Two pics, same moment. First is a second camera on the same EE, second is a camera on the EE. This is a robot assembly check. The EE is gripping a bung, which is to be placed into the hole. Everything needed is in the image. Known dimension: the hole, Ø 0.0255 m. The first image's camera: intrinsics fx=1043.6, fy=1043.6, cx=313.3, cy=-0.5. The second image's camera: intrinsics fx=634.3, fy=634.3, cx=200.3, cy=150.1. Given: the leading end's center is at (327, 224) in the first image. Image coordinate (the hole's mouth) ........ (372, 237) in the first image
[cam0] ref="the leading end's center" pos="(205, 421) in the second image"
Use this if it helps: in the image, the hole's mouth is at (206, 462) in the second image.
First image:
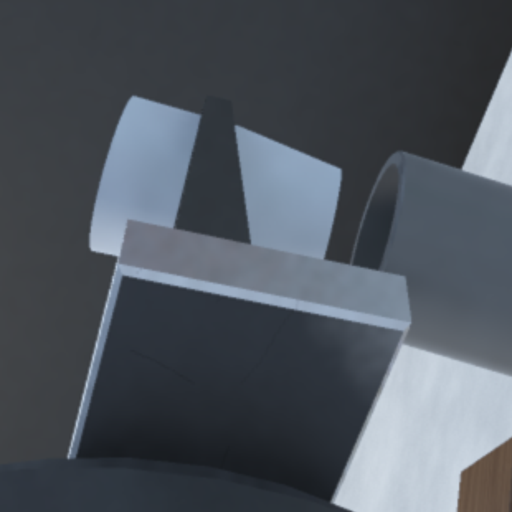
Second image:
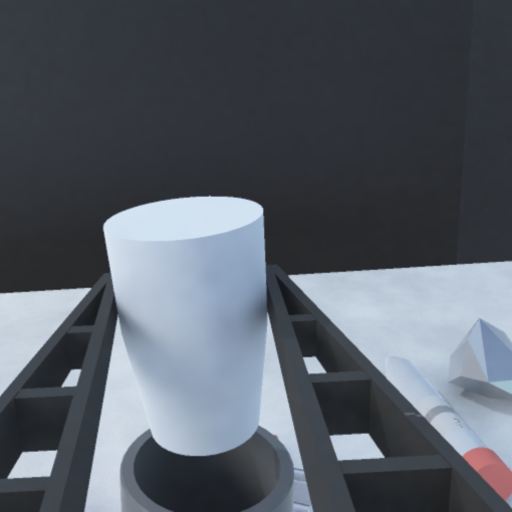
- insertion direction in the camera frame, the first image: [0.95, 0.31, 0.07]
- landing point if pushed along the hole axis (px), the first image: (372, 237)
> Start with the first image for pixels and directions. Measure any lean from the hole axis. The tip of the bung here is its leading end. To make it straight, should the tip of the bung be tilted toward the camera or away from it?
The tip should be tilted 4.0° away from the camera.
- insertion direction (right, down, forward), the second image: [0.01, 0.98, 0.18]
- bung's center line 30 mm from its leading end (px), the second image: (187, 254)
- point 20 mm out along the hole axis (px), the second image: (206, 355)
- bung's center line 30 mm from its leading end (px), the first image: (152, 181)
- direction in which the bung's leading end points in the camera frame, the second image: [0.10, 0.98, 0.16]
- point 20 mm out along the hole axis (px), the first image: (258, 202)
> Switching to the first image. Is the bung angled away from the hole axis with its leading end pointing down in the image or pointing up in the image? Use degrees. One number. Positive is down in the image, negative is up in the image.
-3.3
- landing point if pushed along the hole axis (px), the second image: (205, 462)
